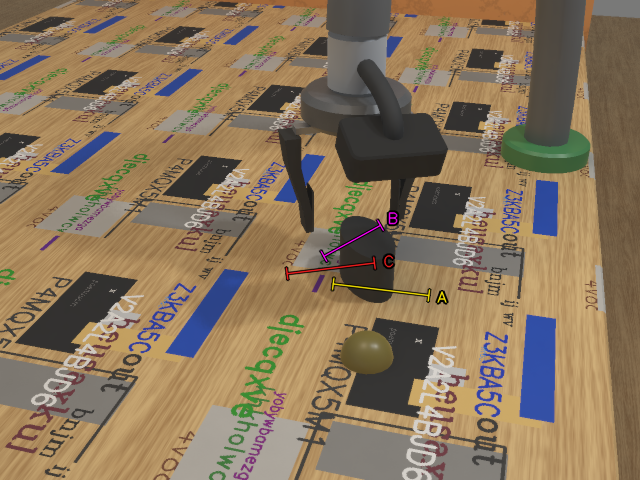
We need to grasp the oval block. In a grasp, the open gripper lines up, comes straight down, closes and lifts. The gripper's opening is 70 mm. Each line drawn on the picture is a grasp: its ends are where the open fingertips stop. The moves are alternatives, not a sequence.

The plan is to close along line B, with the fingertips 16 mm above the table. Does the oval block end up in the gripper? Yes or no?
No

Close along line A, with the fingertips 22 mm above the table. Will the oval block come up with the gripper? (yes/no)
no

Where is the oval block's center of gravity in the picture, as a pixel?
[366, 258]
